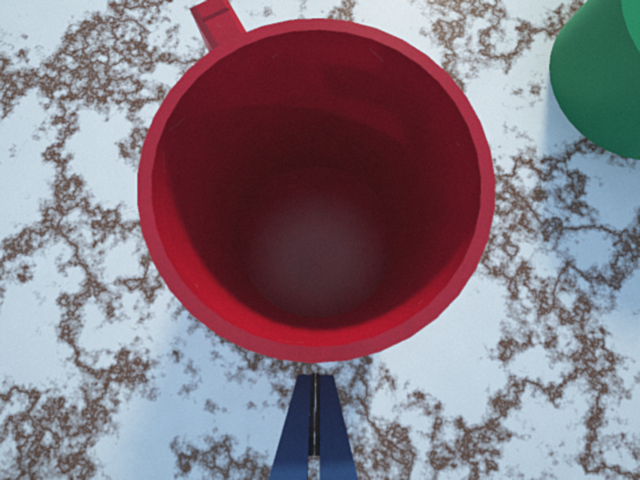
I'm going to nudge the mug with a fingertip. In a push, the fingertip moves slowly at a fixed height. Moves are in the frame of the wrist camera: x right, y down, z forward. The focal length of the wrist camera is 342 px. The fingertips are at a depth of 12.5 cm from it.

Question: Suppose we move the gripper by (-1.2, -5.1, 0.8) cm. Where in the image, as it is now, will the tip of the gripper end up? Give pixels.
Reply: (284, 240)

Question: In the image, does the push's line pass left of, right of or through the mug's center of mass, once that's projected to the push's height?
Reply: Left of it

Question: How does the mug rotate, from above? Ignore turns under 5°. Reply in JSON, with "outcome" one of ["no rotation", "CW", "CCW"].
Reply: {"outcome": "CW"}
